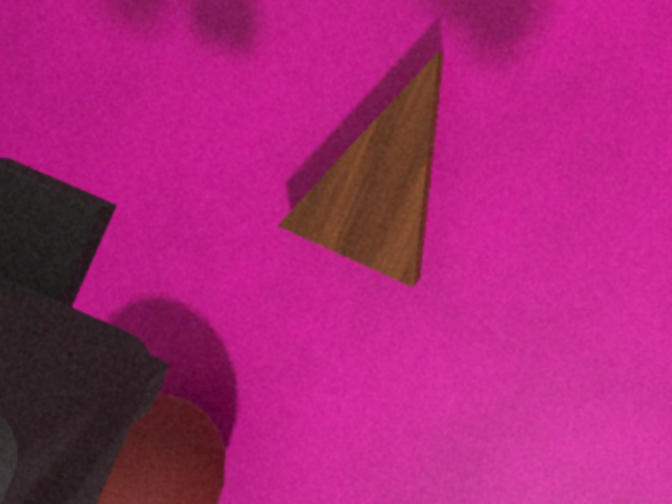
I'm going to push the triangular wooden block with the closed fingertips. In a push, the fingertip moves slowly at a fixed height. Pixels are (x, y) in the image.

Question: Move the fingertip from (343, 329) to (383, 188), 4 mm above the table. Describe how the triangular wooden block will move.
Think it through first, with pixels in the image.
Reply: In the image, it goes mostly up.
The center of mass is at (381, 186).
The push's line passes through the center of mass.
Pushing up, through the center of mass, slides it with almost no turn.
Answer: It slides along with almost no turn.
